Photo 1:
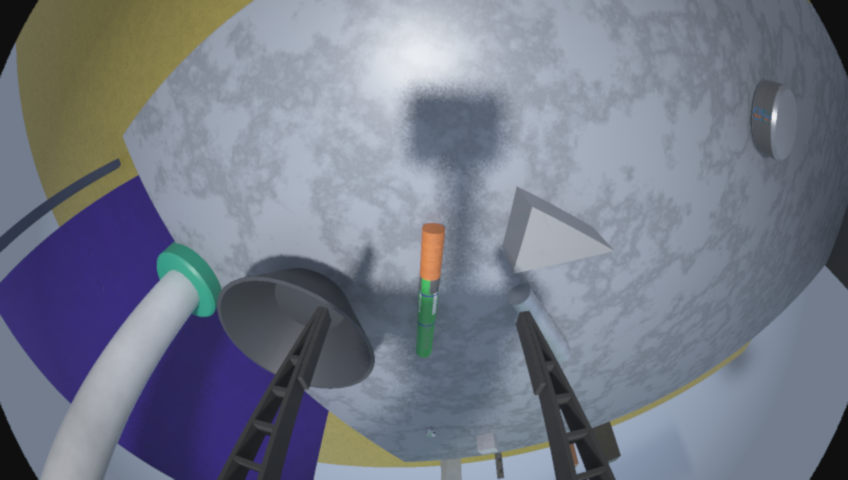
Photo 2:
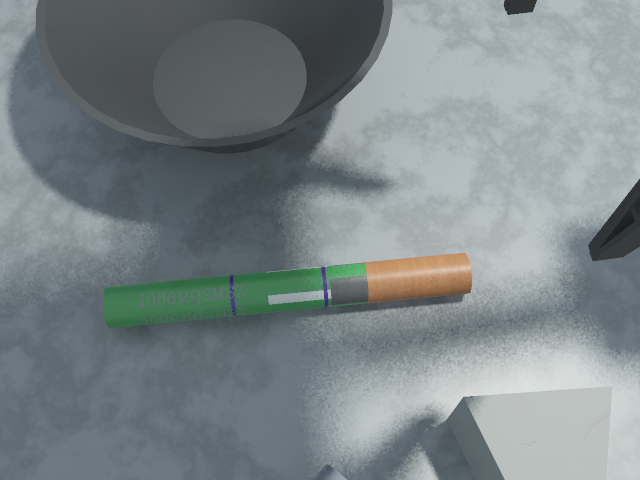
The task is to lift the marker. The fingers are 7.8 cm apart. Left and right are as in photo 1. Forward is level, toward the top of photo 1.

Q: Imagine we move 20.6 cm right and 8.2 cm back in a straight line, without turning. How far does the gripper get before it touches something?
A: All the way
